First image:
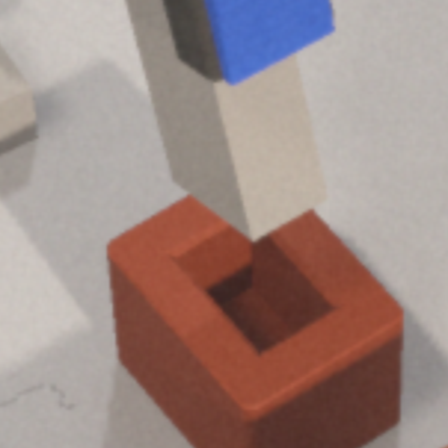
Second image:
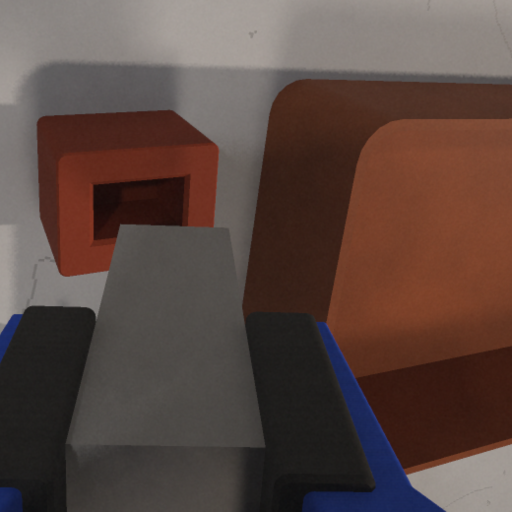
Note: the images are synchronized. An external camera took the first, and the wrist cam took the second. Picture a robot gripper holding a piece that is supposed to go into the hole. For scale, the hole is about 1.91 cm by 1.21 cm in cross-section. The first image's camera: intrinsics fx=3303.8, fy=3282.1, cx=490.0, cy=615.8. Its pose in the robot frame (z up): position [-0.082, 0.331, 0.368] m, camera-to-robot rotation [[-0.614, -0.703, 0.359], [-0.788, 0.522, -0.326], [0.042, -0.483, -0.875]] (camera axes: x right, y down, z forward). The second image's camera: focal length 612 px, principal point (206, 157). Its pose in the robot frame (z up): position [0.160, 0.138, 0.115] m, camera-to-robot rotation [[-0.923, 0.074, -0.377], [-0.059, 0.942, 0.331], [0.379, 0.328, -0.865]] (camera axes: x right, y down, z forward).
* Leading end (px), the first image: (250, 190)
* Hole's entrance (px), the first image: (254, 278)
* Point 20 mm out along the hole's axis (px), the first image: (251, 189)
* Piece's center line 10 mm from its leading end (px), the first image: (234, 126)
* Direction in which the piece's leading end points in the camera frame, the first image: [0.15, 0.72, 0.68]
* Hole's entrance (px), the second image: (140, 209)
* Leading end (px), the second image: (173, 256)
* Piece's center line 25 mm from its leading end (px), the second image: (170, 340)
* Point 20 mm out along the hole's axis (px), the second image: (173, 255)
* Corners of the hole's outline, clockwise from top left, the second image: (94, 186), (186, 178), (183, 231), (94, 242)
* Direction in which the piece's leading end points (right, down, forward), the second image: [-0.03, -0.30, 0.95]
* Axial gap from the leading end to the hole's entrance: 0.0200 m
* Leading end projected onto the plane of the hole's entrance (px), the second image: (140, 210)
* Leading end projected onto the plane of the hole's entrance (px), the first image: (253, 279)
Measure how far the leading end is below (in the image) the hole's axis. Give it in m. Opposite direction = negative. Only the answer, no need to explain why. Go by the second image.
0.0002
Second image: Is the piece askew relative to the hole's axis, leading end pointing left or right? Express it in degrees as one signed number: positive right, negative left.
20
